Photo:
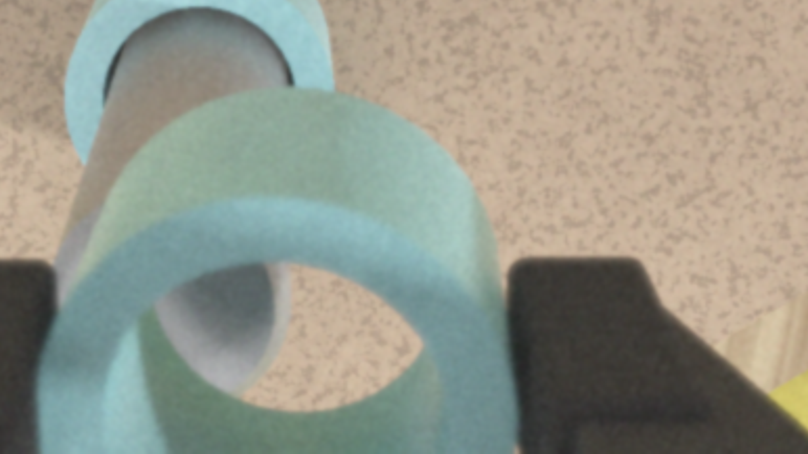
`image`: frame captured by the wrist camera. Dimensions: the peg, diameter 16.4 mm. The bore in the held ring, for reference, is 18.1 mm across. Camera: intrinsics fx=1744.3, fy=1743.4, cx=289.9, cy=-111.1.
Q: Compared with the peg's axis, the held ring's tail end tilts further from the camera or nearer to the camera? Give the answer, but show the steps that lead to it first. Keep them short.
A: Leading end at x=295, y=278
10 mm back along its center line: x=283, y=357
If it were straight, that would be at x=297, y=349
The difference has a component of 9.6 px further from the camera
At about 16.74 px/mm, that's 9.6 / 16.74 = 0.6 mm
Its tail end leans asin(0.6 / 10) = 3° that way, so its leading end points nearer to the camera
=> Further

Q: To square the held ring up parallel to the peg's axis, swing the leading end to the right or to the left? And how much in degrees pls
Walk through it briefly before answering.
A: Leading end at x=295, y=278
10 mm back along its center line: x=283, y=357
If it were straight, that would be at x=297, y=349
The difference has a component of 12.6 px to the left
At about 17.85 px/mm, that's 12.6 / 17.85 = 0.7 mm
Its tail end leans asin(0.7 / 10) = 4° that way, so its leading end points to the right
=> Left, 4 degrees

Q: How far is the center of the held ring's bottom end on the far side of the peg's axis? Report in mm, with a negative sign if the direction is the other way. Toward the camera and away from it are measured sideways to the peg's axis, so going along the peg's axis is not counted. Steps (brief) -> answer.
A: Leading end at x=295, y=278, peg at x=168, y=309
Gap along the axis ≈ 7.8 mm
Pushed straight on, it lands at x=294, y=232
Its miss has a component of 85.5 px nearer to the camera
Scale that way ≈ 14.27 px/mm
Offset = 85.5 / 14.27 = 6.0 mm
=> -6.0
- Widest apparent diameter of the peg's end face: 215 px
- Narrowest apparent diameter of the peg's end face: 201 px
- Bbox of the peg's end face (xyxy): [60, 207, 275, 409]
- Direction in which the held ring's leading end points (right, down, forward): [0.07, -0.23, 0.97]
